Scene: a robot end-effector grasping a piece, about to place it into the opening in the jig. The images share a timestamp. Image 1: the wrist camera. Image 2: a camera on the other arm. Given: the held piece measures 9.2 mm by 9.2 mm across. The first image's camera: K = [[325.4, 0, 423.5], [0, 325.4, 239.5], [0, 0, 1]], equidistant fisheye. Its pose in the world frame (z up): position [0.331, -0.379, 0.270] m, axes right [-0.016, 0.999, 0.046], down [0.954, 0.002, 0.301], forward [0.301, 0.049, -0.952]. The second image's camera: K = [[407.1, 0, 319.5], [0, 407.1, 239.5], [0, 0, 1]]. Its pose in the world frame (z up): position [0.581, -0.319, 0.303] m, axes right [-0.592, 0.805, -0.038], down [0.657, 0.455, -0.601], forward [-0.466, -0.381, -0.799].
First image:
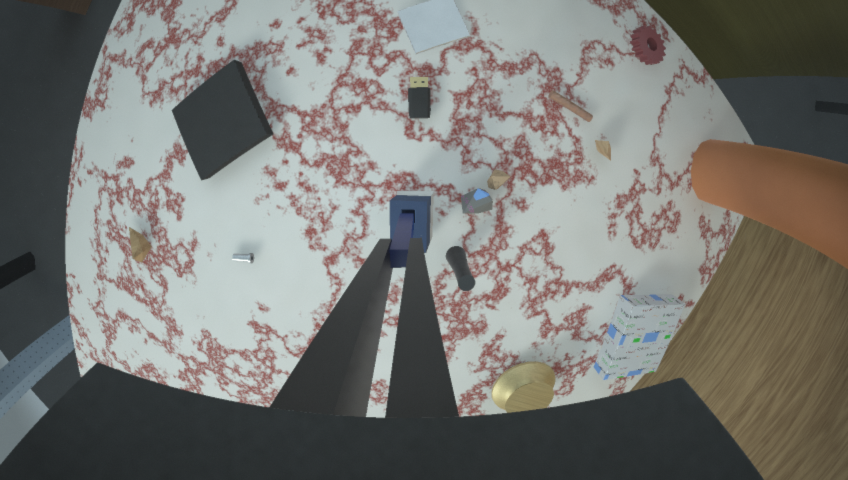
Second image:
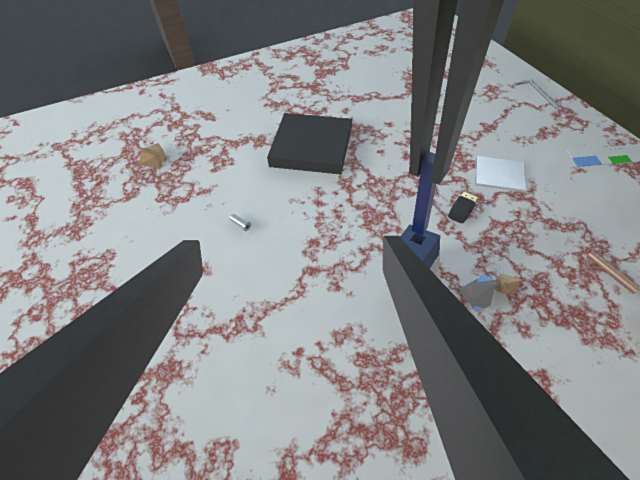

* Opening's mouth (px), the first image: (408, 216)
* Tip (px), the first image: (407, 220)
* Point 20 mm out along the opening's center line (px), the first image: (402, 223)
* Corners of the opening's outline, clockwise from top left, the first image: (401, 209), (415, 209), (415, 223), (401, 222)
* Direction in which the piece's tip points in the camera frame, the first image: [0.00, -0.31, 0.95]
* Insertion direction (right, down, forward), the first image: [0.13, -0.30, 0.95]
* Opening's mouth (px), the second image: (418, 238)
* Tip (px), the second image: (419, 229)
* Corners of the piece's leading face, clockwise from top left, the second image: (416, 222), (427, 227), (422, 235), (411, 230)
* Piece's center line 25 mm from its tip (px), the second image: (423, 207)
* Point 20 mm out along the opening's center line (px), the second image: (418, 220)
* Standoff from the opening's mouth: 11 mm
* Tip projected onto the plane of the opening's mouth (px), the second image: (419, 239)
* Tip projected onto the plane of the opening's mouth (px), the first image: (409, 216)
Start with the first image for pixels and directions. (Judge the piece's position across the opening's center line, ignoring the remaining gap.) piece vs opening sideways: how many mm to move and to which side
1 mm, left
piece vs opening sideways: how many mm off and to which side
1 mm, right
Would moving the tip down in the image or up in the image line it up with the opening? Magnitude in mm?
0 mm
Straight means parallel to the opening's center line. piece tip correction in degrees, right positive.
8
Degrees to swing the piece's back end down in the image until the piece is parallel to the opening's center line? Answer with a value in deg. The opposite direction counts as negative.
-1
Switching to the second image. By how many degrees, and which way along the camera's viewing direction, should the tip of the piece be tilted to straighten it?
4° toward the camera
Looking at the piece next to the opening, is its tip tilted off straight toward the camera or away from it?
Its tip is tilted off away from the camera.
